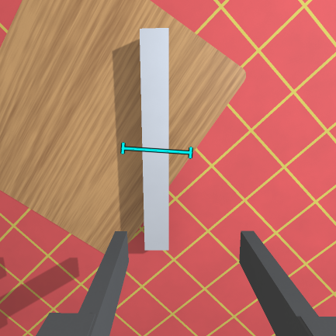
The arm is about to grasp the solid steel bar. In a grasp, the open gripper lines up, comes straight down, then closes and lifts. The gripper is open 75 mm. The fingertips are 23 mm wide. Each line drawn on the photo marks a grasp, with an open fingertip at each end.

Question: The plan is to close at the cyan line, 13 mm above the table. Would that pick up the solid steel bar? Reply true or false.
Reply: true
